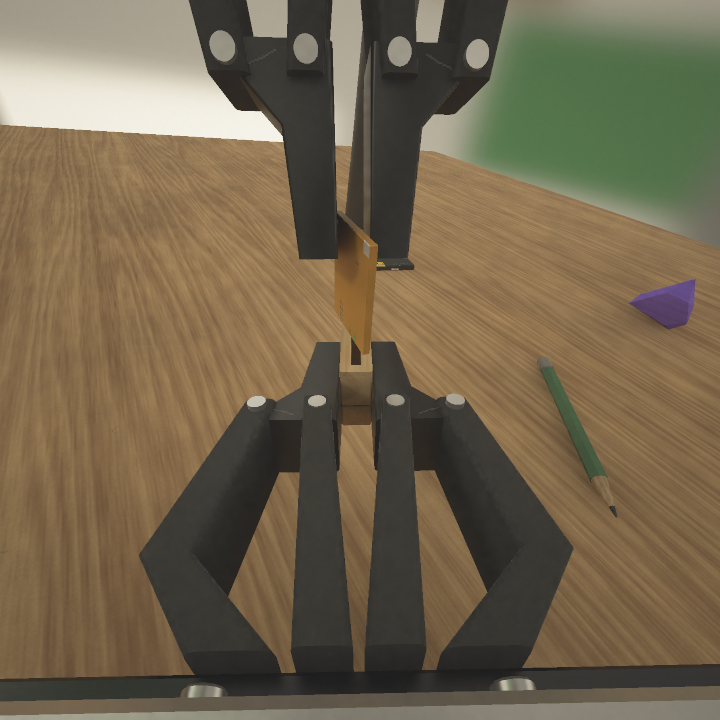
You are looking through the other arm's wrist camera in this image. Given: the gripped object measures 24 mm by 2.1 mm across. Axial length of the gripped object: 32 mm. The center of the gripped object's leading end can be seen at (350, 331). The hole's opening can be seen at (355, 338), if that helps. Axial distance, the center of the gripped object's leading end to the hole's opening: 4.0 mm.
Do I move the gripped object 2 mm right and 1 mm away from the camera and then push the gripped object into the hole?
Not yet. Tilt the gripped object's tail end 2° left, pivoting on its leading end. Twist it 22° clockwise, as seen from its tail end. Then make that move, and push it straight in.

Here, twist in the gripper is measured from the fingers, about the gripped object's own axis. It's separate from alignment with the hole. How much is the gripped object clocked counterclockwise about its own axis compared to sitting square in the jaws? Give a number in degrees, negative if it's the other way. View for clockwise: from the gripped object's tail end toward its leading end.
18
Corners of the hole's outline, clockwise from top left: (351, 317), (359, 317), (361, 364), (350, 364)
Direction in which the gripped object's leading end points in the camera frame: [-0.04, 0.75, 0.66]
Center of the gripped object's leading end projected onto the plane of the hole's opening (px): (350, 341)
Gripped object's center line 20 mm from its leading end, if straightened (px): (349, 270)
